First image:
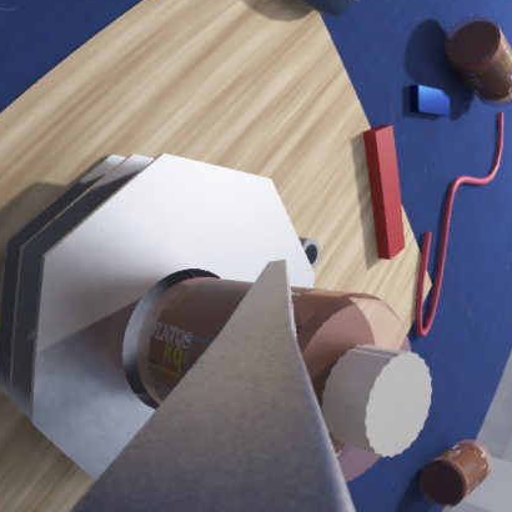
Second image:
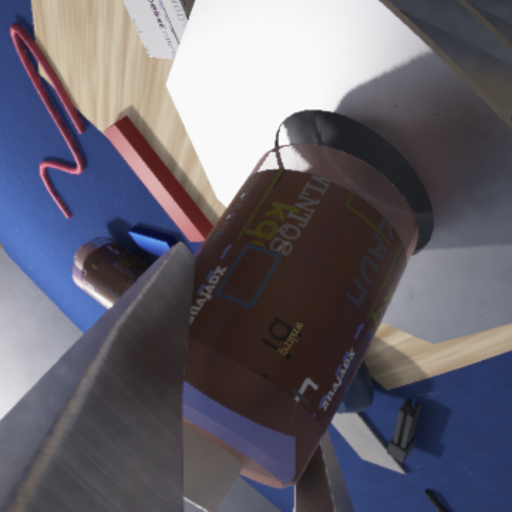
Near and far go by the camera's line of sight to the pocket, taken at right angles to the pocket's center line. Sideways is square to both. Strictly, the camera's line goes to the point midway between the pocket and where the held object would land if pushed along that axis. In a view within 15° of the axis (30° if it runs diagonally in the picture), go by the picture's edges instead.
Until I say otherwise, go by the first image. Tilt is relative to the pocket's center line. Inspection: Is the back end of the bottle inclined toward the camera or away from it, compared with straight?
The back end is inclined 10° toward the camera.
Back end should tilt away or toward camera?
away
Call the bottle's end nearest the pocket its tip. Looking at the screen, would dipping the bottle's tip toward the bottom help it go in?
No
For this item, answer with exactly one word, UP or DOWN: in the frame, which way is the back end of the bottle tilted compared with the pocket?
UP
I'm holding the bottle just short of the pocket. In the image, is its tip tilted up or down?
Down
